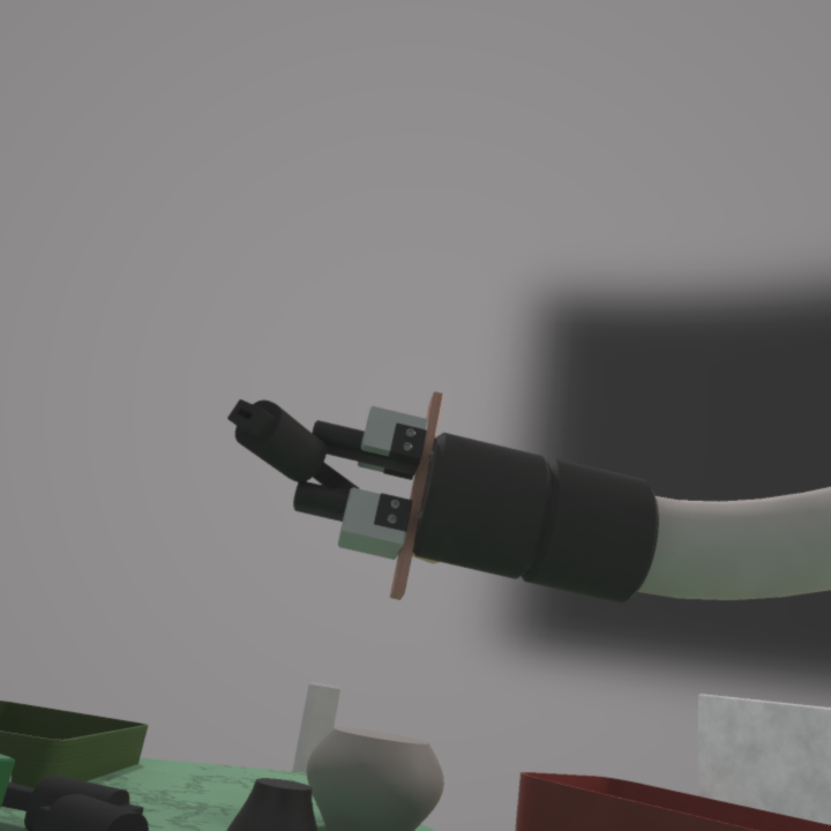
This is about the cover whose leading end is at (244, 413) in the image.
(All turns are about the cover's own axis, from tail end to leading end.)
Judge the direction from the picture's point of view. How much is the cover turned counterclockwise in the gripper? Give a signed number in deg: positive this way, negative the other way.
-22
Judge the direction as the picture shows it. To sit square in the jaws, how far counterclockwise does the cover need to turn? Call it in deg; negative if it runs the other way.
22
